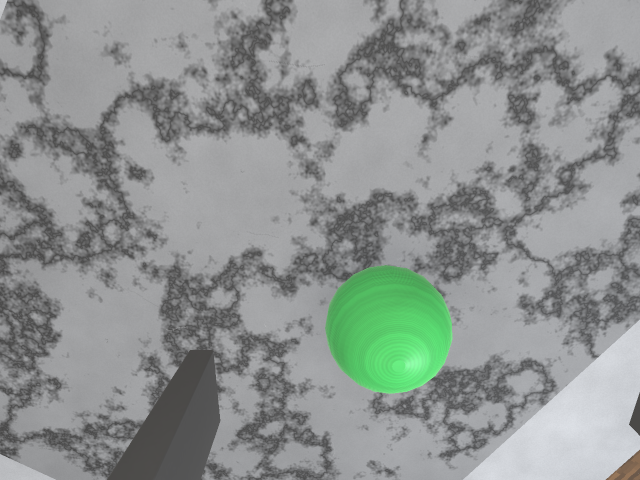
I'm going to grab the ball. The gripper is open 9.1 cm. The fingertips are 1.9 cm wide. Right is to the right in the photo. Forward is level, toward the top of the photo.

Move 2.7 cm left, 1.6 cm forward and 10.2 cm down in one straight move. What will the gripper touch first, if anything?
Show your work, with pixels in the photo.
Path of the gripper's tip: [427, 389] to [314, 205]
Height above the table: 11.8 cm to 1.6 cm
Nothing is in the way.
Answer: Nothing
